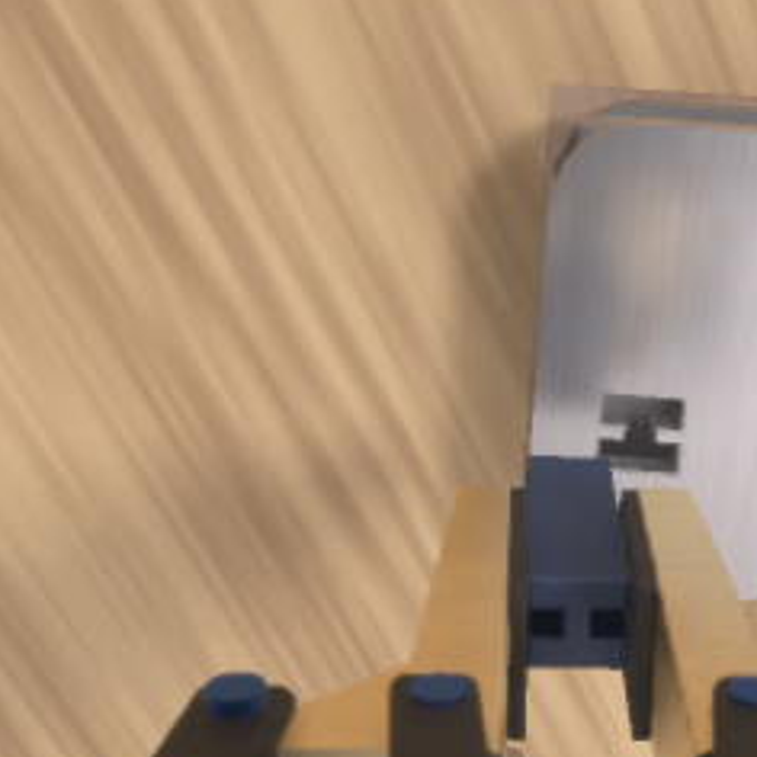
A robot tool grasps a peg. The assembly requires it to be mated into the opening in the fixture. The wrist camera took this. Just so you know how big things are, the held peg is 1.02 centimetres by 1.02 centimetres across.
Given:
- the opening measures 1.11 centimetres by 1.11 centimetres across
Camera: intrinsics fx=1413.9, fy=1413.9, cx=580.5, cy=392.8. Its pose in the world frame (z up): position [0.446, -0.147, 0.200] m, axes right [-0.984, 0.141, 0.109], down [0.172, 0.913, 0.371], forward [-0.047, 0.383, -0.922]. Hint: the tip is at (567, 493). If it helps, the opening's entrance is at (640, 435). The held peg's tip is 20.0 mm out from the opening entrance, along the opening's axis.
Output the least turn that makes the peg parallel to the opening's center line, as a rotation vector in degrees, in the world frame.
[-4, 3, 1]

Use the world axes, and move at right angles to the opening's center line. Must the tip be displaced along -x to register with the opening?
Yes

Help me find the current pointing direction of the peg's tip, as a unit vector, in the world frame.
[-0.06, 0.10, -0.99]

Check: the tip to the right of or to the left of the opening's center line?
Left

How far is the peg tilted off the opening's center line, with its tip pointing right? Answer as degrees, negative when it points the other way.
-2

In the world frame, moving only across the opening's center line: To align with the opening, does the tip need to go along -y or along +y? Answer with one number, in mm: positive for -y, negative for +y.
-2

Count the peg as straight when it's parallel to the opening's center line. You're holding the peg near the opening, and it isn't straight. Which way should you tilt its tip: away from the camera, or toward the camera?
toward

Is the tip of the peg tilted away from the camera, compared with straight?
Yes

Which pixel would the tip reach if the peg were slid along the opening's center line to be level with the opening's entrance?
(568, 431)

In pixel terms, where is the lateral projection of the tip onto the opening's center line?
(646, 498)

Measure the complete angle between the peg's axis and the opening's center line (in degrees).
5
